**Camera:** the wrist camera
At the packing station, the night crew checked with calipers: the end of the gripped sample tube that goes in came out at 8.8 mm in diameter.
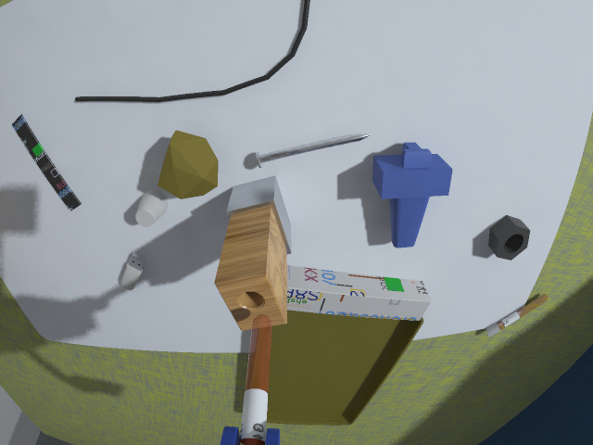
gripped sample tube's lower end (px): (263, 316)
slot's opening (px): (251, 301)
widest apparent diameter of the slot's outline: 24 px
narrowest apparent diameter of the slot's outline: 16 px
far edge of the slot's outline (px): (250, 309)
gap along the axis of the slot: 8 mm
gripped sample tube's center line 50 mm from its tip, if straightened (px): (257, 417)
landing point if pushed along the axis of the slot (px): (263, 304)

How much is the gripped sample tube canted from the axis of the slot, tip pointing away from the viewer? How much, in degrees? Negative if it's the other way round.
0

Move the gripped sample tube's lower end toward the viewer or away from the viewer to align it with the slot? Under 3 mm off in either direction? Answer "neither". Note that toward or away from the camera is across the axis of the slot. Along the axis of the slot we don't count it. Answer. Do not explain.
neither

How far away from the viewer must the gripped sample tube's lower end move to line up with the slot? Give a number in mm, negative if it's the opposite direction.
-1
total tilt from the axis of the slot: 1°
